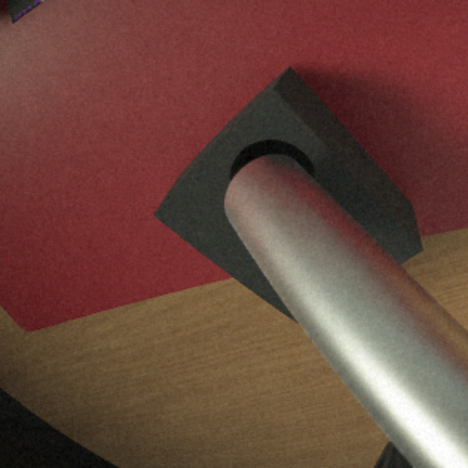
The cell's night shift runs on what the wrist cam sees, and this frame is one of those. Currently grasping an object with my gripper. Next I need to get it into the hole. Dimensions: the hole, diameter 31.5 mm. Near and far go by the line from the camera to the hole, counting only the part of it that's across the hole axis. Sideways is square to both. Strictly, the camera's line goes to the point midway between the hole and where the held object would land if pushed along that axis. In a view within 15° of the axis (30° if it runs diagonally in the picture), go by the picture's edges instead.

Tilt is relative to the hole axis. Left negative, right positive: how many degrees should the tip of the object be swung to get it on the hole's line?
34°
